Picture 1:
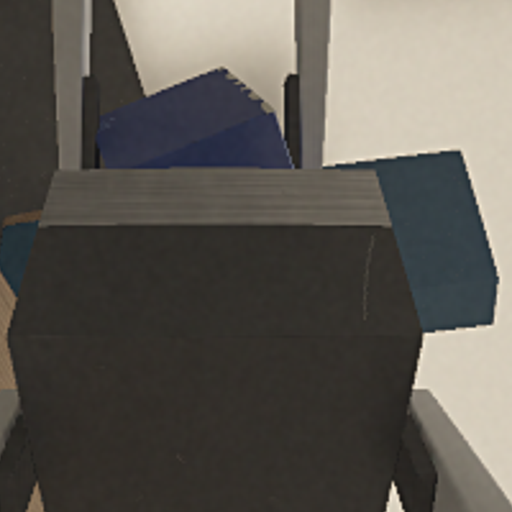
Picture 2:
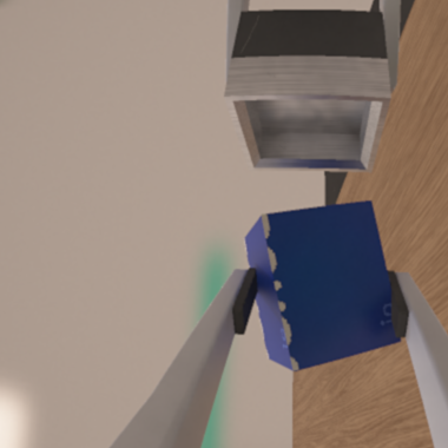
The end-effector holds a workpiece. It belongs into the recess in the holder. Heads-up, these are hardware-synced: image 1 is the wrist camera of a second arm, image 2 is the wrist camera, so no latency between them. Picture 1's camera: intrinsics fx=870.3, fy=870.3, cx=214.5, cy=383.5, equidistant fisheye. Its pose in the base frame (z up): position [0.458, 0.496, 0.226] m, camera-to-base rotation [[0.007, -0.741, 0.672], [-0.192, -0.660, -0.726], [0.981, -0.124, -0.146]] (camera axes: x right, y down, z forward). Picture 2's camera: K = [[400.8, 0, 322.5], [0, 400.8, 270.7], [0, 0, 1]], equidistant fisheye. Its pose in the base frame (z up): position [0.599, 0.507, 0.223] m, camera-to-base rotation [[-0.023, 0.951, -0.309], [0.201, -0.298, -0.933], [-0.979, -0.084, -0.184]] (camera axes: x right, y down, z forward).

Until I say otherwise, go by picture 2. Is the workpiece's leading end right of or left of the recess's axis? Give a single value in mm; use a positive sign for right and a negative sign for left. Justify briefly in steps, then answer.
Leading end at [302, 219], recess at [308, 138]
Gap along the axis ≈ 21.3 mm
Pushed straight in, it lands at [305, 142]
Its miss has a component of 3.2 px left
Scale that way ≈ 3.95 px/mm
Offset = 3.2 / 3.95 = 0.8 mm
Answer: -0.8
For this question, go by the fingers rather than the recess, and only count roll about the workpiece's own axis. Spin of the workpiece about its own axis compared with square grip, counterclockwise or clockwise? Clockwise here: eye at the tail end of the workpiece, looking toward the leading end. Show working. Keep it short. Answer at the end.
Across its leading end, its midline runs from [251, 227] to [349, 213]
Square in the fingers, that would run from [251, 230] to [353, 209]
So it's rolled about 19° clockwise
Answer: clockwise
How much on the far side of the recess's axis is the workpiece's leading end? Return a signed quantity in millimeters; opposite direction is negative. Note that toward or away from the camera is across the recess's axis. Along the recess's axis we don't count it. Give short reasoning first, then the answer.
Picture 2: leading end at [302, 219], recess at [308, 138]
Picture 1: leading end at [221, 218], recess at [215, 296]
Let g be the gap along the axis, d the offset away from picture 2's camera, and s the offset to the right in picture 2
s ≈ -0.8 mm
In picture 2 it looks 19.1 mm out along the axis: 0.85 g + 0.53 d = 19.1
In picture 1 it looks 11.3 mm out along the axis: 0.6 g - 0.8 d - 0.04 s = 11.3
Solving: g = 21.3 mm, d = 1.9 mm
Answer: 1.9
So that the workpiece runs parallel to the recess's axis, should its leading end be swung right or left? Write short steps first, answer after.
Leading end at [302, 219]
30 mm back along its center line: [328, 345]
If it were straight, that would be at [298, 348]
The difference has a component of 30.4 px right
At about 4.41 px/mm, that's 30.4 / 4.41 = 6.9 mm
Its tail end leans asin(6.9 / 30) = 13° that way, so its leading end points left
Answer: right
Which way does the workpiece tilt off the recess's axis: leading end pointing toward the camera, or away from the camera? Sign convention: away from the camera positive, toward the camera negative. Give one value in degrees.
-10
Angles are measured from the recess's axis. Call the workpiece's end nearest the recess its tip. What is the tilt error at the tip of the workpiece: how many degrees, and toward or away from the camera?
10° toward the camera
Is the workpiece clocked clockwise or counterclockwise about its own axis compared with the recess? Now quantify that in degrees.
clockwise, 18 degrees
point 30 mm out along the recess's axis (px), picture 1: [215, 177]
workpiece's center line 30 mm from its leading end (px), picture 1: [182, 157]
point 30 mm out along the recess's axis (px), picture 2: [304, 253]
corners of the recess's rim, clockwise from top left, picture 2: [242, 105], [372, 106], [360, 166], [259, 164]
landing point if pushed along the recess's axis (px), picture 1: [222, 308]
